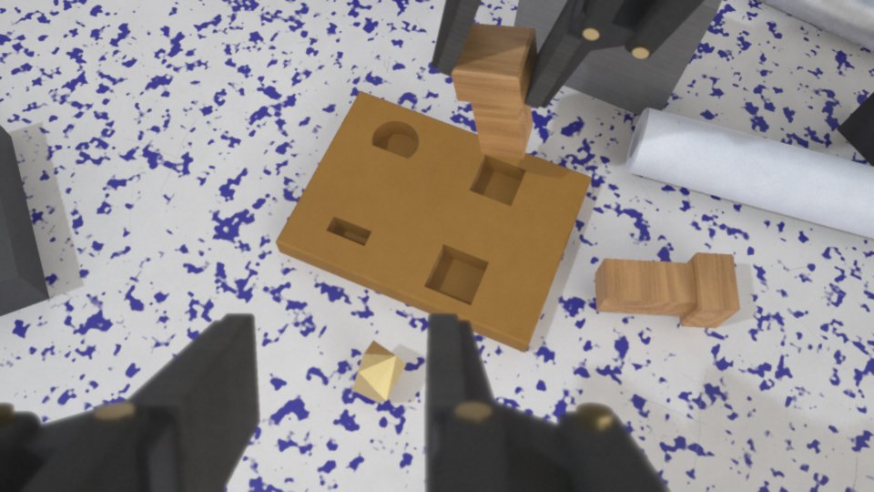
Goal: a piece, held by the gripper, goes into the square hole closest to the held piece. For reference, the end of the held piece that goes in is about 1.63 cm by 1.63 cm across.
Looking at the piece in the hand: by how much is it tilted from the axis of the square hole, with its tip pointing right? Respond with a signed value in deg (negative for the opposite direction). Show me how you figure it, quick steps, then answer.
Tip at (507, 139)
30 mm back along its center line: (499, 88)
If it were straight, that would be at (517, 94)
The difference has a component of 19.4 px left
At about 2.85 px/mm, that's 19.4 / 2.85 = 6.8 mm
Its tail end leans asin(6.8 / 30) = 13° that way, so its tip points right
Answer: 13

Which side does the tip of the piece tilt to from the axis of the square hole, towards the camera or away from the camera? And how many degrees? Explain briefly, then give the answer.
Tip at (507, 139)
30 mm back along its center line: (499, 88)
If it were straight, that would be at (517, 94)
The difference has a component of 2.9 px away from the camera
At about 2.36 px/mm, that's 2.9 / 2.36 = 1.2 mm
Its tail end leans asin(1.2 / 30) = 2° that way, so its tip points towards the camera
Answer: 2° towards

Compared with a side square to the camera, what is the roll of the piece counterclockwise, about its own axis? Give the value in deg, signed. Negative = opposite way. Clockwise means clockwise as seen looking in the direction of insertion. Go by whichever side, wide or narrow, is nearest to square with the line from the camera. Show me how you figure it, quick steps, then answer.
Across its tip, its midline runs from (487, 137) to (528, 142)
Square to the camera, that would run from (486, 143) to (528, 136)
So it's rolled about 21° clockwise
Answer: -21

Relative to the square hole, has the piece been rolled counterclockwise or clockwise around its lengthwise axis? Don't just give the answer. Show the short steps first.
Across its tip, its midline runs from (487, 137) to (528, 142)
Matched to the square hole, that would run from (487, 135) to (527, 144)
So it's rolled about 6° counterclockwise
Answer: Counterclockwise

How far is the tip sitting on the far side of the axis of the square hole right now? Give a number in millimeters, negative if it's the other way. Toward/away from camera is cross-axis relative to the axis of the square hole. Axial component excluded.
3.3

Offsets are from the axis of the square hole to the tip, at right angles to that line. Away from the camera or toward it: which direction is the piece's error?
Away from the camera.

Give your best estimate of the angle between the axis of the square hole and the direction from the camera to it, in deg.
29

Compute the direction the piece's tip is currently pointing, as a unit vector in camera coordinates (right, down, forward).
[0.18, 0.48, 0.86]

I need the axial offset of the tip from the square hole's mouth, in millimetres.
26.8

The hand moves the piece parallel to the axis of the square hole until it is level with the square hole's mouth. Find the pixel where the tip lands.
(499, 173)

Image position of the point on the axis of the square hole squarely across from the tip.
(505, 146)
